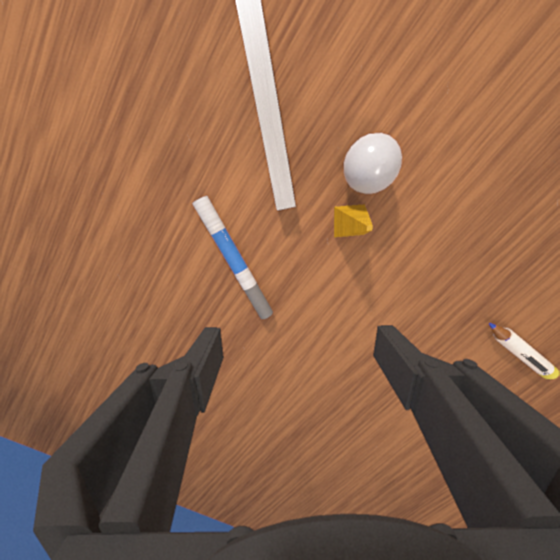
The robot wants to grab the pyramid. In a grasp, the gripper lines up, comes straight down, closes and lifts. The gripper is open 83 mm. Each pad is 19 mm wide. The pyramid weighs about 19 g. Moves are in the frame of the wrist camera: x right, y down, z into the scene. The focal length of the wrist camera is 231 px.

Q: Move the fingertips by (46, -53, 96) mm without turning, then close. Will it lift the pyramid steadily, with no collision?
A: No

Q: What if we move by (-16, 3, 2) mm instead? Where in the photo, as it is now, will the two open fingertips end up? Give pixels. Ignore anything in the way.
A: (193, 346) and (343, 345)

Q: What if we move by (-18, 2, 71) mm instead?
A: (222, 321) and (319, 320)

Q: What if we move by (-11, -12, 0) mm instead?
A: (202, 320) and (354, 319)

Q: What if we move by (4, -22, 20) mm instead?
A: (237, 298) and (368, 297)

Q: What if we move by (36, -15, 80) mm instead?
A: (285, 301) and (378, 300)

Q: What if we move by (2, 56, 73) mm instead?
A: (246, 384) and (342, 383)

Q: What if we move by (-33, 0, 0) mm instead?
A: (161, 342) and (313, 340)

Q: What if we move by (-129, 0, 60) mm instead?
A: (81, 321) and (184, 320)
